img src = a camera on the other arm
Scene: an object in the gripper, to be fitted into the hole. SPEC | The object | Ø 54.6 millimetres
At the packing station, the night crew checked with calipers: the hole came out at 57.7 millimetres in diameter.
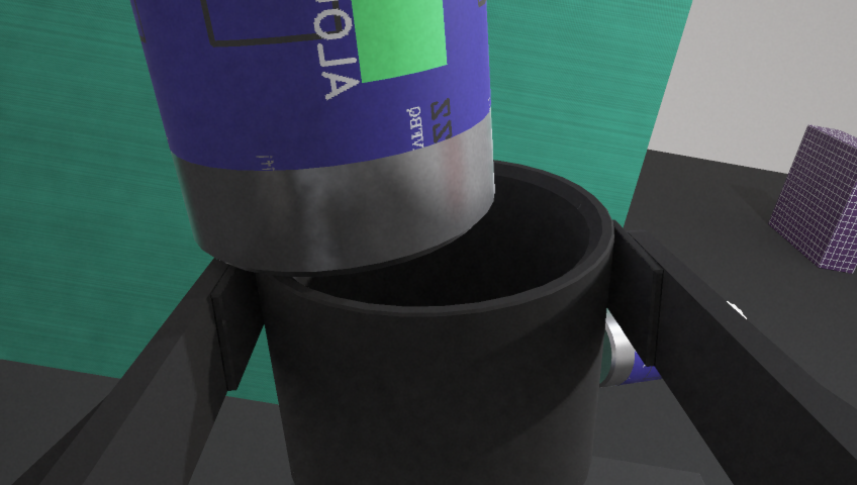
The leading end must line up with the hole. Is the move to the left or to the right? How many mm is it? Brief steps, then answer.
Leading end at (347, 210), hole at (431, 216)
Gap along the axis ≈ 1.7 mm
Pushed straight in, it lands at (348, 218)
Its miss has a component of 82.9 px to the left
Scale that way ≈ 5.39 px/mm
Offset = 82.9 / 5.39 = 15.4 mm
=> right, 15.4 mm
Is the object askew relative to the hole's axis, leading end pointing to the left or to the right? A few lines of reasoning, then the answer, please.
Leading end at (347, 210)
30 mm back along its center line: (322, 44)
If it were straight, that would be at (330, 44)
The difference has a component of 8.6 px to the left
At about 6.1 px/mm, that's 8.6 / 6.1 = 1.4 mm
Its rear end leans asin(1.4 / 30) = 3° that way, so its leading end points to the right
=> right
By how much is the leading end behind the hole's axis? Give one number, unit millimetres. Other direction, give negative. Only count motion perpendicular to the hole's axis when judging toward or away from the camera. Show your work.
Leading end at (347, 210), hole at (431, 216)
Gap along the axis ≈ 1.7 mm
Pushed straight in, it lands at (348, 218)
Its miss has a component of 3.9 px away from the viewer
Scale that way ≈ 2.25 px/mm
Offset = 3.9 / 2.25 = 1.7 mm
=> +1.7
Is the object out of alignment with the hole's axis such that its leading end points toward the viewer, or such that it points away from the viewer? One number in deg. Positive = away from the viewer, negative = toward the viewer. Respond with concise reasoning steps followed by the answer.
If it were straight, the object would be seen about 66° from end-on
It's seen about 68° from end-on
Its rear end leans 68 - 66 = 2° away from the viewer, so its leading end points toward the viewer
=> -2
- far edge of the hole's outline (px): (420, 163)
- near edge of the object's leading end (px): (342, 274)
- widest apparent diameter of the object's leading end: 279 px
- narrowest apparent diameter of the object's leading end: 106 px
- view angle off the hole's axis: 65 degrees
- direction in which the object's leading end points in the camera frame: [0.09, 0.90, 0.44]
